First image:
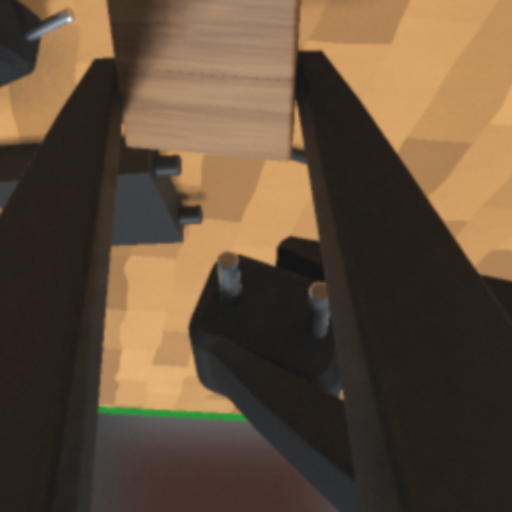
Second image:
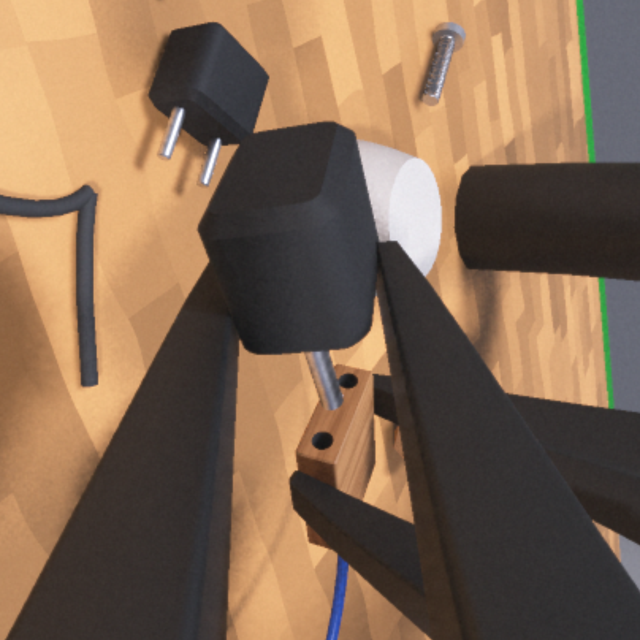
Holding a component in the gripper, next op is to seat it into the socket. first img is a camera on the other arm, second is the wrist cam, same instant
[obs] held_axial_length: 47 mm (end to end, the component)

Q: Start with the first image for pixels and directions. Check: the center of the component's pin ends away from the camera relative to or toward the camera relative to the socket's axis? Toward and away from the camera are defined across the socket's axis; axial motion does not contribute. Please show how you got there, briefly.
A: The first image: tip at (273, 275), socket at (211, 135)
The second image: tip at (338, 367), socket at (335, 409)
Let g be the gap along the axis, d the offset away from the first image's camera, and s the offset to the right in the first image
s ≈ 11.5 mm
In the first image it looks 27.6 mm out along the axis: 0.71 g - 0.7 d + 0.04 s = 27.6
In the second image it looks 8.2 mm out along the axis: 0.64 g + 0.39 d - 0.66 s = 8.2
Solving: g = 29.8 mm, d = -8.5 mm
Answer: toward

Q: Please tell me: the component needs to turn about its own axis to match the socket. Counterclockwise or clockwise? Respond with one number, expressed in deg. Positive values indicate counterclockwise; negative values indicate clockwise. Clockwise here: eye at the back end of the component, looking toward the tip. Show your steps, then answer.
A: Across its tip, its midline runs from (217, 256) to (331, 295)
Matched to the socket, that would run from (214, 268) to (333, 282)
So it's rolled about 13° counterclockwise
Answer: -13

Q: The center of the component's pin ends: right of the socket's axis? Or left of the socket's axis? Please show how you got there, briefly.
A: Tip at (273, 275), socket at (211, 135)
Gap along the axis ≈ 30.0 mm
Pushed straight in, it lands at (276, 169)
Its miss has a component of 65.6 px right
Scale that way ≈ 5.71 px/mm
Offset = 65.6 / 5.71 = 11.5 mm
Answer: right

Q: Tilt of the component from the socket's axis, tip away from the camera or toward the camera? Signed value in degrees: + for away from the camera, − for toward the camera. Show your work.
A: Tip at (273, 275)
30 mm back along its center line: (273, 336)
If it were straight, that would be at (270, 358)
The difference has a component of 20.8 px away from the camera
At about 4.21 px/mm, that's 20.8 / 4.21 = 4.9 mm
Its back end leans asin(4.9 / 30) = 9° that way, so its tip points toward the camera
Answer: -9

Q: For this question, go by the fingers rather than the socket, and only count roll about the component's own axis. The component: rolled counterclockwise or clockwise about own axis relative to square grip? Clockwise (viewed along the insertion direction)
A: clockwise

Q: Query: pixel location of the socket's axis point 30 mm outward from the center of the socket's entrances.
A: (215, 240)

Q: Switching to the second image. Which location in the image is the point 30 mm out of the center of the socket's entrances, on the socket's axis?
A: (328, 319)

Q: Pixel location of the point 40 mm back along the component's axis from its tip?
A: (288, 199)

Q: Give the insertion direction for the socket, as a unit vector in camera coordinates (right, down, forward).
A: [0.06, 0.81, 0.59]

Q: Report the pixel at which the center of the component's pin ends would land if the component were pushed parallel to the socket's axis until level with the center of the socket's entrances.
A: (345, 458)

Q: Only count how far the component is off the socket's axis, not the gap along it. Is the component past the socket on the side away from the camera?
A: No

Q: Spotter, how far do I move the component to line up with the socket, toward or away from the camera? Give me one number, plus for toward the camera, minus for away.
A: -14.1 mm
